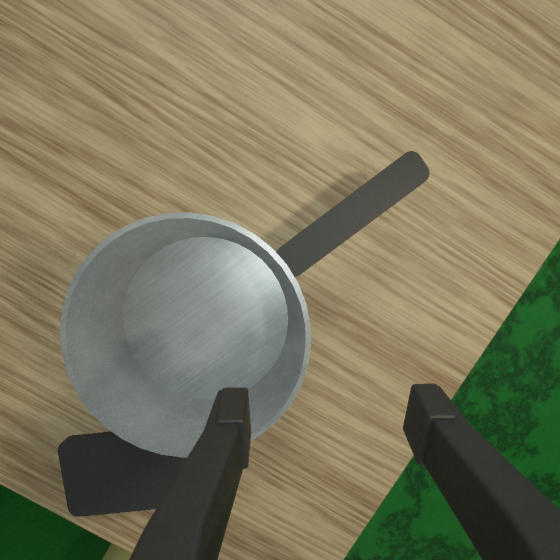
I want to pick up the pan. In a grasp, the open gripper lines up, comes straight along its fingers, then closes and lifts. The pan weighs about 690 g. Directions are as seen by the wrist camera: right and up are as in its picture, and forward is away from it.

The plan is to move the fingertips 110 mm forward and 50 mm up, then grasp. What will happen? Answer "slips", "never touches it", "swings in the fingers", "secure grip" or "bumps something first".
swings in the fingers

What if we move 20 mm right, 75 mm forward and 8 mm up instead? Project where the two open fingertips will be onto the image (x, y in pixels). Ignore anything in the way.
(294, 348) and (391, 346)

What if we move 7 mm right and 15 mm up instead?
(267, 371) and (424, 368)

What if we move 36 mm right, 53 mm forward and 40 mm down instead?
(325, 445) and (434, 443)

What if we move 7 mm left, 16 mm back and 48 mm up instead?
(224, 283) and (403, 280)

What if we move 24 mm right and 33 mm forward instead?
(307, 384) and (431, 381)

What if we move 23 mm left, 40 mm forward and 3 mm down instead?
(210, 383) and (328, 381)

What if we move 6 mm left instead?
(232, 410) and (389, 407)

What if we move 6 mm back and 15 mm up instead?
(248, 375) and (412, 371)
